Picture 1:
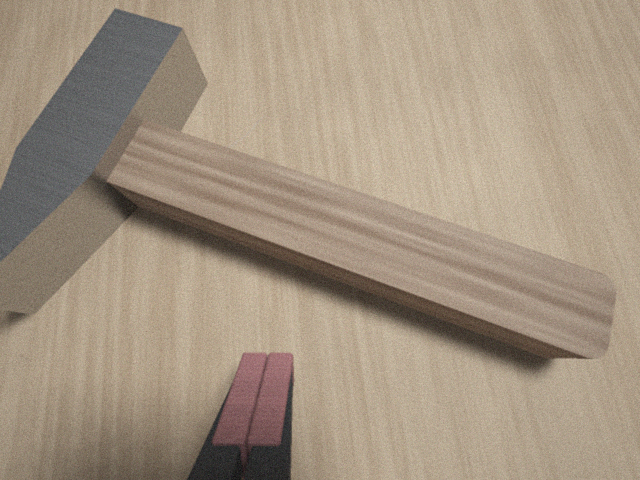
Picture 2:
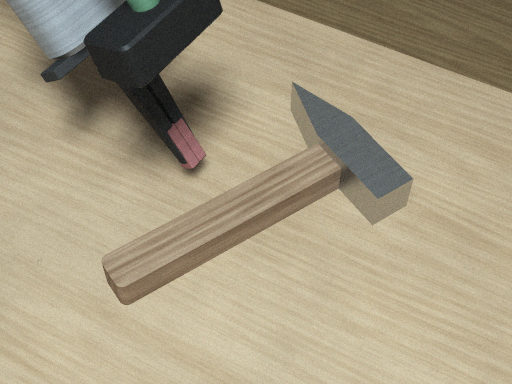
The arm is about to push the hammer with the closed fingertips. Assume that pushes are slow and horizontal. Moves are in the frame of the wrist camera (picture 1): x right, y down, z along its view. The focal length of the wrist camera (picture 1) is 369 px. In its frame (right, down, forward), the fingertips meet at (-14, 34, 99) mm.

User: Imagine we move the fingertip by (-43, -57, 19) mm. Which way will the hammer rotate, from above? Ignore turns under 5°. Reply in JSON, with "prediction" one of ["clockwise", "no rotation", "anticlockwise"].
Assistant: {"prediction": "anticlockwise"}
